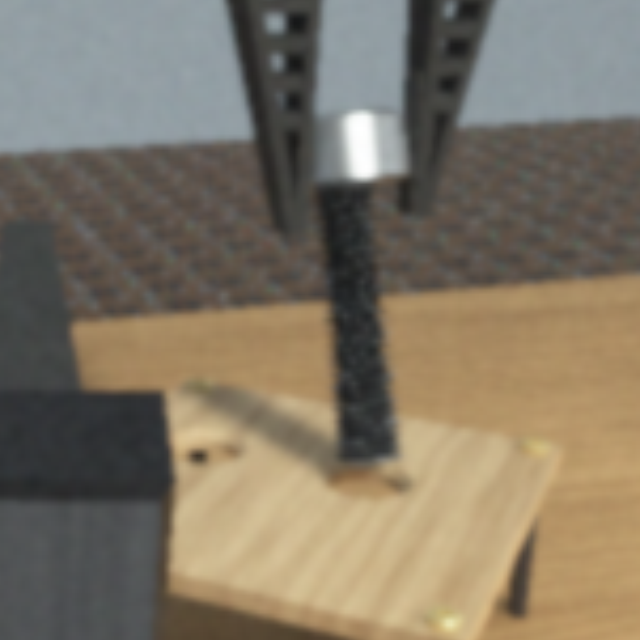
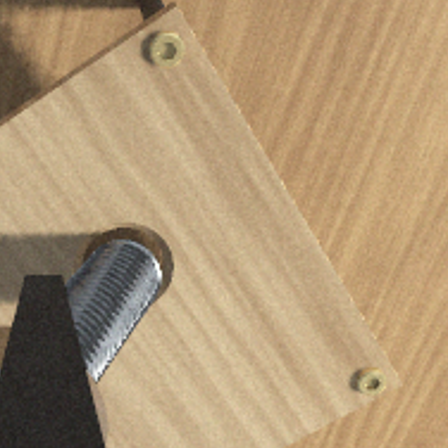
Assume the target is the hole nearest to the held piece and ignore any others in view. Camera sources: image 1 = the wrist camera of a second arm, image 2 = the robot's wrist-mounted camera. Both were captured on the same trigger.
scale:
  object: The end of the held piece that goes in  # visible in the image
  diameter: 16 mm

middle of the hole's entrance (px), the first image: [365, 478]
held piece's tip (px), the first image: [370, 461]
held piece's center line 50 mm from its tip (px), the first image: [347, 243]
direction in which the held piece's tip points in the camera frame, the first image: [0.10, 0.99, 0.00]
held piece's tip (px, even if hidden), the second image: [125, 274]
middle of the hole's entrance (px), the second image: [123, 269]
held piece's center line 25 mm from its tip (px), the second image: [89, 320]
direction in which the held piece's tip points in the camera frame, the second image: [0.32, -0.46, 0.83]
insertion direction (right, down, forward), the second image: [-0.01, -0.55, 0.84]
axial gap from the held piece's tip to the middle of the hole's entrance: 4.3 mm
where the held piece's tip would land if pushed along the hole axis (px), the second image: [124, 265]
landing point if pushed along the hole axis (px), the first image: [369, 478]
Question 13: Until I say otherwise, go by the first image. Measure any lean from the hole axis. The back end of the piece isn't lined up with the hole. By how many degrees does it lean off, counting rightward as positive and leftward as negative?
-10°
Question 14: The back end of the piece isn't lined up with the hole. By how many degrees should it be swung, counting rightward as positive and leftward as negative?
+10°
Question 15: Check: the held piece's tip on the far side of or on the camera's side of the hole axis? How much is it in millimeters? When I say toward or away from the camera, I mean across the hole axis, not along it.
far side, 0.4 mm
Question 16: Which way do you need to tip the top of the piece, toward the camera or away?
toward
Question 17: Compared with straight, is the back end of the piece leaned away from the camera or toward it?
Away from the camera
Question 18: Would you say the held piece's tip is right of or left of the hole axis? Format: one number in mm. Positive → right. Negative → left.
0.8
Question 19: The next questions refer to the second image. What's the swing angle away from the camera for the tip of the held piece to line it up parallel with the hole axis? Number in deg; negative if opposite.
-7
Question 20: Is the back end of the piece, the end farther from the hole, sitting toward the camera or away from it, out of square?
Toward the camera
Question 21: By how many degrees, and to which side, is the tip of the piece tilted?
19° to the right
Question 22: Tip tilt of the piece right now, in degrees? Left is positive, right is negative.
-19°
